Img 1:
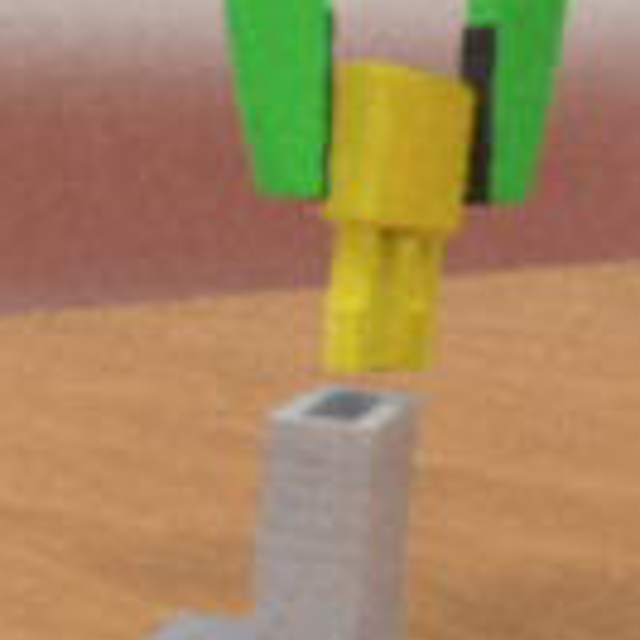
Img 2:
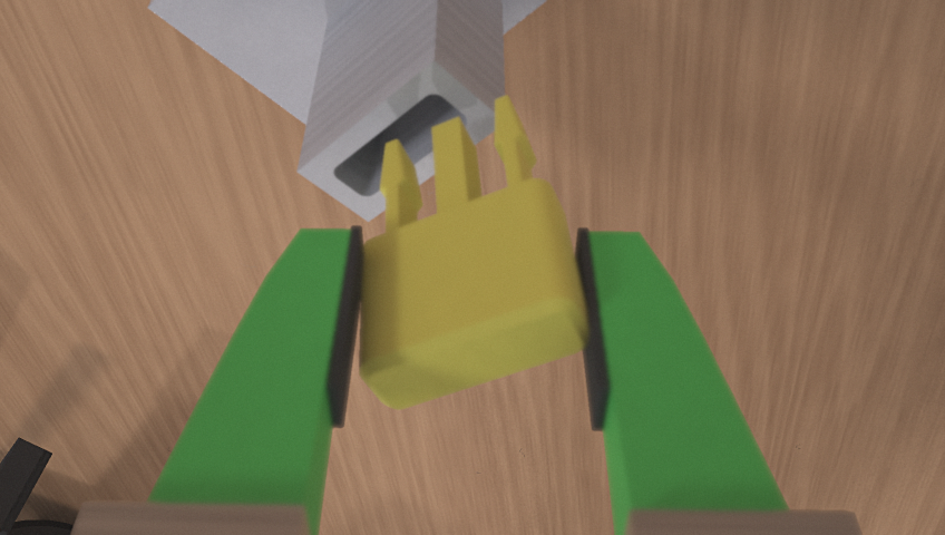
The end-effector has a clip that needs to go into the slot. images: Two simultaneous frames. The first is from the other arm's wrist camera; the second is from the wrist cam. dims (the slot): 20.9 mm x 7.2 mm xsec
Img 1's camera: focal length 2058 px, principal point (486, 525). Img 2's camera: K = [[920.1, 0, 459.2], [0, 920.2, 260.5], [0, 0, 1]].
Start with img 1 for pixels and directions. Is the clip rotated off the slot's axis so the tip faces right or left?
left
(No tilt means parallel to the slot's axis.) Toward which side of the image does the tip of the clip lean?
Left
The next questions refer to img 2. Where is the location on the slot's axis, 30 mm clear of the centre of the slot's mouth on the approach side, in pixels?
(382, 318)
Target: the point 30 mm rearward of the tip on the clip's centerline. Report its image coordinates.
(469, 302)
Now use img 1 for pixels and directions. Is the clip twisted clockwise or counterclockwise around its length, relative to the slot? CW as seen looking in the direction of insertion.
clockwise
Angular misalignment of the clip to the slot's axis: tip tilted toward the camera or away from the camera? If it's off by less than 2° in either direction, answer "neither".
toward
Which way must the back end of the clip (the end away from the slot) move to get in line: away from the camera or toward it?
Toward it
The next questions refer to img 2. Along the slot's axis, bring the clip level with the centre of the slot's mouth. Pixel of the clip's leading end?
(454, 118)
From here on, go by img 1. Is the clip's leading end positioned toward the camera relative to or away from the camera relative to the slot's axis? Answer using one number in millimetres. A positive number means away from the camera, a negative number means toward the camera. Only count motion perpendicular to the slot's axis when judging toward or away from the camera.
8.6
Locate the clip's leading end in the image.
(375, 370)
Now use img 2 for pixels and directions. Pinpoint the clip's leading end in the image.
(454, 135)
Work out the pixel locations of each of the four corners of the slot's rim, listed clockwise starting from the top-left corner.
(328, 172), (434, 89), (472, 121), (366, 199)
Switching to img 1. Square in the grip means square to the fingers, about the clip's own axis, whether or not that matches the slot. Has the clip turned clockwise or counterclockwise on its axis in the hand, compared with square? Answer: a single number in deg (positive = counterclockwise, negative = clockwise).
23.8
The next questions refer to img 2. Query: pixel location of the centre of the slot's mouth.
(398, 147)
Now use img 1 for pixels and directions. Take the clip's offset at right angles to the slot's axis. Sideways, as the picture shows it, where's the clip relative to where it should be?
Too far right
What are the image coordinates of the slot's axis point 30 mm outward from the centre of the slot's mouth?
(363, 168)
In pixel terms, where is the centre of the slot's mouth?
(345, 406)
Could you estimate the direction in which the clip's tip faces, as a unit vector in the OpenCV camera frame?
[-0.11, 0.98, 0.14]
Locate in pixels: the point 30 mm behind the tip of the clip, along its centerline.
(400, 139)
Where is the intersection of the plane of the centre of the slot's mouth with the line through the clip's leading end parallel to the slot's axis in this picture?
(373, 396)
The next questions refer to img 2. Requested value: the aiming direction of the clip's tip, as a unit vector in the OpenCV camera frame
[-0.06, -0.69, 0.72]
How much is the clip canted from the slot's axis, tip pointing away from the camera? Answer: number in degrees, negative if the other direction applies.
3.8
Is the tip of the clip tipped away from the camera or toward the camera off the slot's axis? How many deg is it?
away, 3.8°
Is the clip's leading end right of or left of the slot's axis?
right
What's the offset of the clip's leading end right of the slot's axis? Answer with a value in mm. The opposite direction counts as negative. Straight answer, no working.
7.3
